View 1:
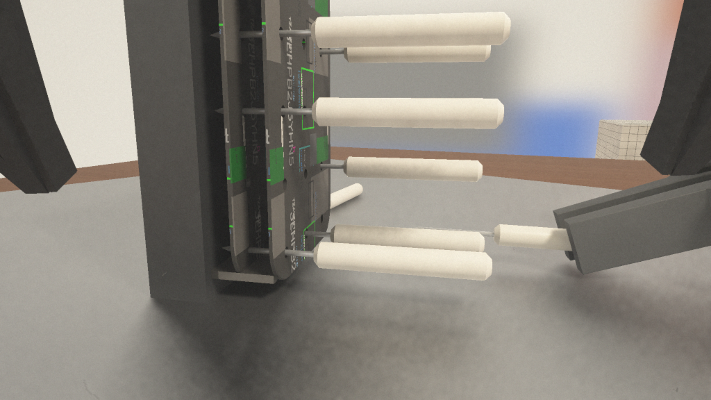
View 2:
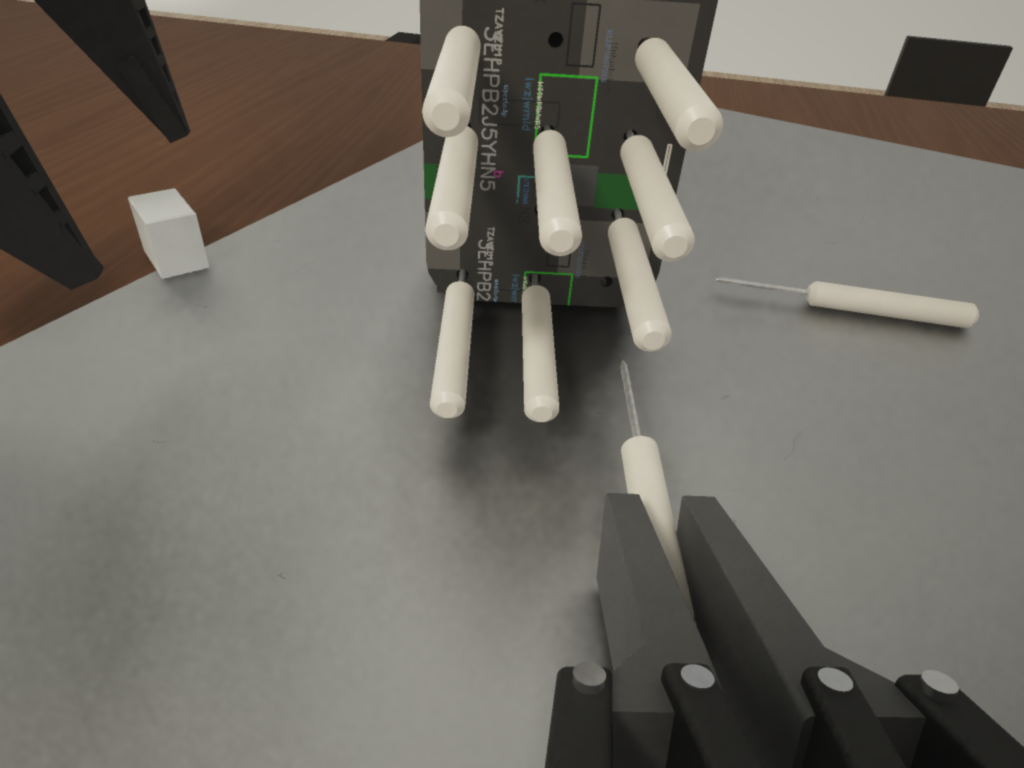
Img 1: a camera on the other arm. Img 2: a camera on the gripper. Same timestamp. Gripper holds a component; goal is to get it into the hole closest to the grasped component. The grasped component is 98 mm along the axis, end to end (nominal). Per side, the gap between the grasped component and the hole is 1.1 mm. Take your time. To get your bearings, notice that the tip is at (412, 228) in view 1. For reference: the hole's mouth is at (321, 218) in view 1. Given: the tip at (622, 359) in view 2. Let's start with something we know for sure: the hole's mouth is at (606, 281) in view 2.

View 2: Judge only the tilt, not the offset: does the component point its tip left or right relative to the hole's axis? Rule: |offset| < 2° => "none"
none
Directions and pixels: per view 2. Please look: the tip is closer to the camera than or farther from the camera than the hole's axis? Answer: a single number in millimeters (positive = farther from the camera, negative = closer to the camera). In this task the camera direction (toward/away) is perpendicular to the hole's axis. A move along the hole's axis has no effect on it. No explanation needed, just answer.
2.3
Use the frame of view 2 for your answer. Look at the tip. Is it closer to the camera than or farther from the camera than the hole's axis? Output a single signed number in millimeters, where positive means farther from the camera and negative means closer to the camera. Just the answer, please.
2.3
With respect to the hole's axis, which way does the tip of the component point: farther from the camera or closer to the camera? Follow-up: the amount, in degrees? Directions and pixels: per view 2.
closer, 1°
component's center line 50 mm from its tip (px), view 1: (526, 236)
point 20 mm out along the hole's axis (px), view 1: (363, 221)
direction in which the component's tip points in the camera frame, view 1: [-0.98, -0.06, 0.19]
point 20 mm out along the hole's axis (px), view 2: (613, 312)
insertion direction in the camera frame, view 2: [0.00, -0.62, 0.78]
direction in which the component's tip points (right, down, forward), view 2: [0.01, -0.63, 0.77]
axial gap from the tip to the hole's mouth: 43.0 mm
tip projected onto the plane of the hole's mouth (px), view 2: (607, 287)
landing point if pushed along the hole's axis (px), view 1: (322, 223)
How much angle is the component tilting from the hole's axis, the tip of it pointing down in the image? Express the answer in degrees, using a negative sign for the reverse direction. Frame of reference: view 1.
-1
